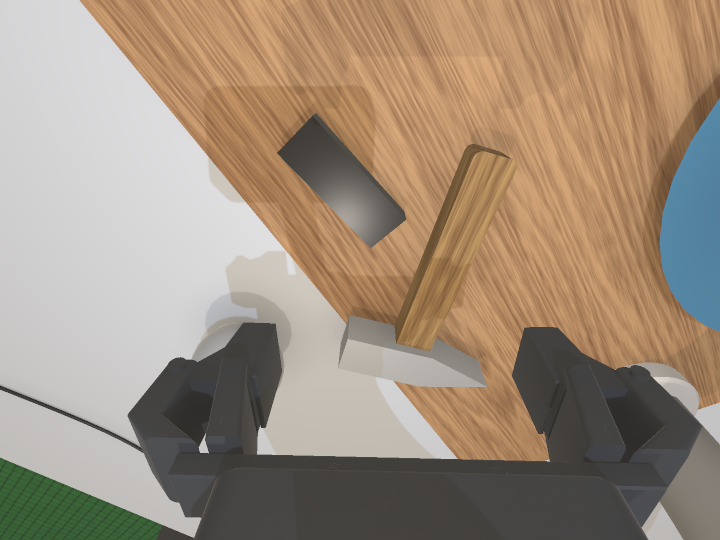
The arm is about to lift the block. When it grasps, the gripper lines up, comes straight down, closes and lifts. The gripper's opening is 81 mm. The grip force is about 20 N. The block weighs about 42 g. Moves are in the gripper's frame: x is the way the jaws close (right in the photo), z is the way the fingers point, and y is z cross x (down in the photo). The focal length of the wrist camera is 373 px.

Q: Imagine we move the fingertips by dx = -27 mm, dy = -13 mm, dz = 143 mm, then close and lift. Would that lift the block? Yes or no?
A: Yes
